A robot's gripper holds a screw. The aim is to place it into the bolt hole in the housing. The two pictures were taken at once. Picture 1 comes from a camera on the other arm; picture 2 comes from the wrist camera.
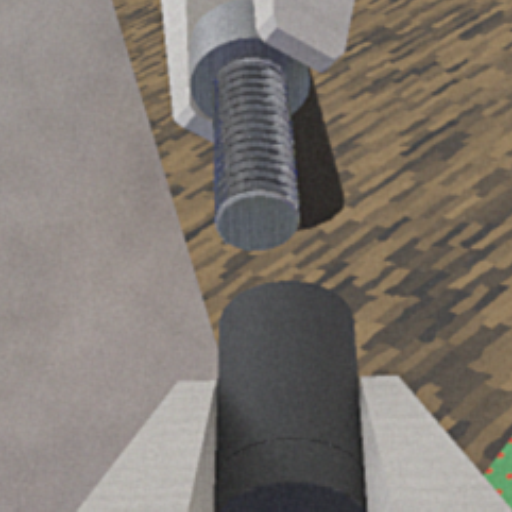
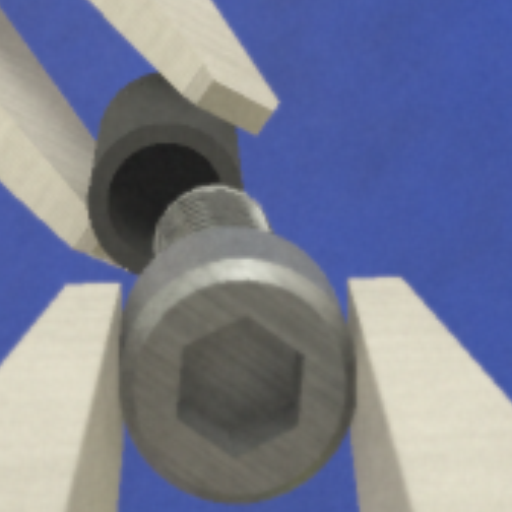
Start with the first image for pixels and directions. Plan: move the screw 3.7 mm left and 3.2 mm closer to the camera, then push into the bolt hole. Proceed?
No. That move goes the wrong way. Tilt the screw's back end 2° right, pivoting on its leading end. Move the screw 3.7 mm right and 3.2 mm closer to the camera. Then slide it straight in.
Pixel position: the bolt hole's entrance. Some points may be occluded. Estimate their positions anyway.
[286, 325]
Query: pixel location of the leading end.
[257, 223]
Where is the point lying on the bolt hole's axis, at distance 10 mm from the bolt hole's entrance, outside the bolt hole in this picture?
[285, 261]
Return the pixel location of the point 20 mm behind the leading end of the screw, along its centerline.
[252, 122]
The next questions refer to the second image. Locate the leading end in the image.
[213, 244]
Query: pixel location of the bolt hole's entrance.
[166, 201]
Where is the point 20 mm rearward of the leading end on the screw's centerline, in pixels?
[225, 308]
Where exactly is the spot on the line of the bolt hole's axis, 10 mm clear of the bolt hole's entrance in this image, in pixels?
[165, 229]
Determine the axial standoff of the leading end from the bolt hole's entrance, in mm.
19.3
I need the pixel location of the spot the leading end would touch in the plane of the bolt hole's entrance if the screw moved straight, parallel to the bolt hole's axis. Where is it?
[210, 189]
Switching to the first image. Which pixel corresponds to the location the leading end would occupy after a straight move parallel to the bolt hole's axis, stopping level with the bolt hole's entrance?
[257, 342]
